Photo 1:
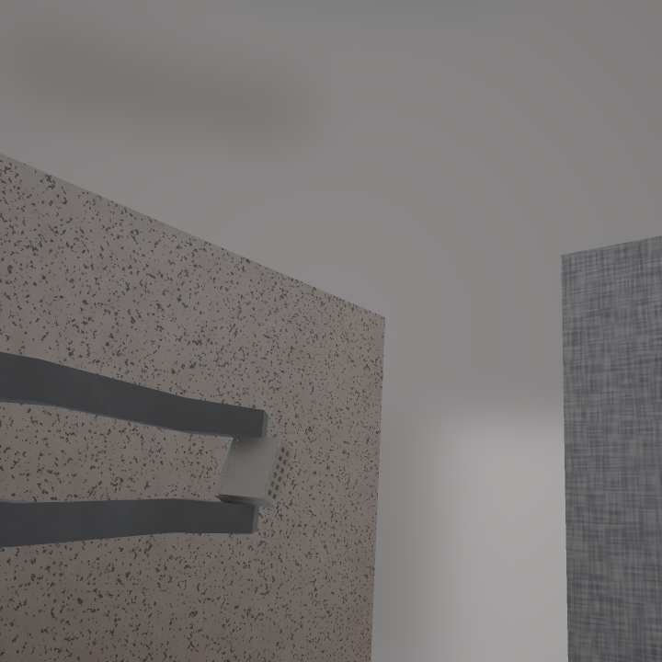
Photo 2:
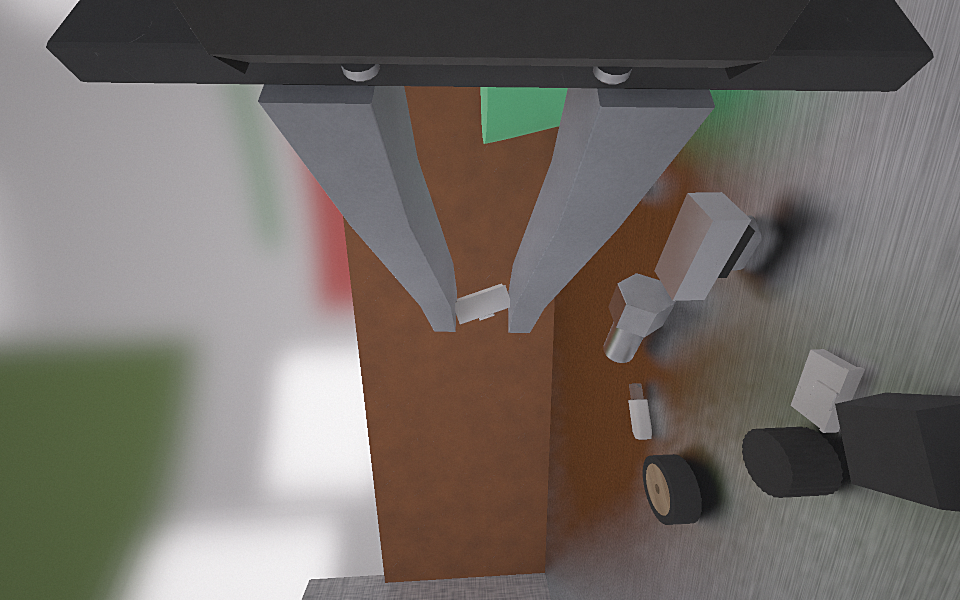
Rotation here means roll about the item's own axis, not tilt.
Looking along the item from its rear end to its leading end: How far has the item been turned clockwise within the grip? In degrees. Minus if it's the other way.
-20
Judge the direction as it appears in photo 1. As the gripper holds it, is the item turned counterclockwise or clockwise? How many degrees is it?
20 degrees clockwise
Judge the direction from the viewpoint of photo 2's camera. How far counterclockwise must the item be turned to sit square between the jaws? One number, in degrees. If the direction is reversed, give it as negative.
-20
